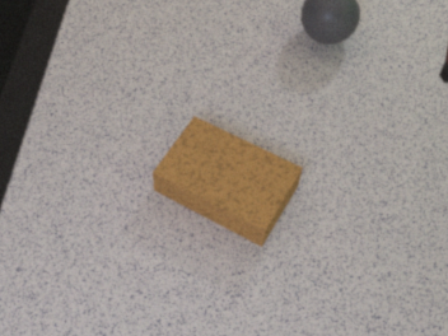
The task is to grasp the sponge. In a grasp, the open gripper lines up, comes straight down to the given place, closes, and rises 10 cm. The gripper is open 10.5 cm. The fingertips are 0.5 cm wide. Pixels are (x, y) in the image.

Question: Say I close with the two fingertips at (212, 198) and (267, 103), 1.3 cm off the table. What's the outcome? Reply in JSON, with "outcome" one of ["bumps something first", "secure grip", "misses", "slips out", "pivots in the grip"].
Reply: {"outcome": "bumps something first"}
